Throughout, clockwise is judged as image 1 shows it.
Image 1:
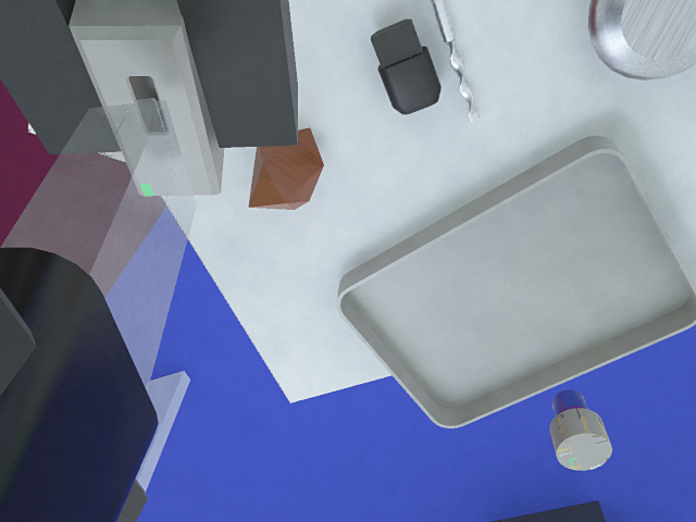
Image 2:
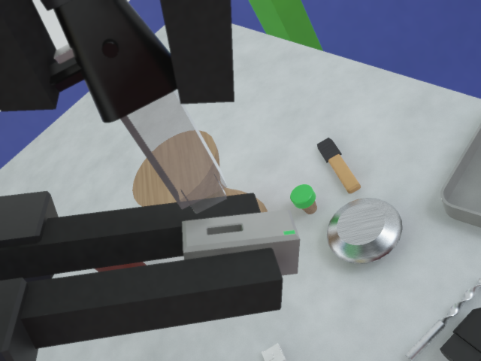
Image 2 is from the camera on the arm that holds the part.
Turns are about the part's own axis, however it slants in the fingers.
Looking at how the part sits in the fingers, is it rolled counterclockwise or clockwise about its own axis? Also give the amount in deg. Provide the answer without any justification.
counterclockwise, 12.8°
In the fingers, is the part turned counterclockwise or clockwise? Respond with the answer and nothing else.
counterclockwise
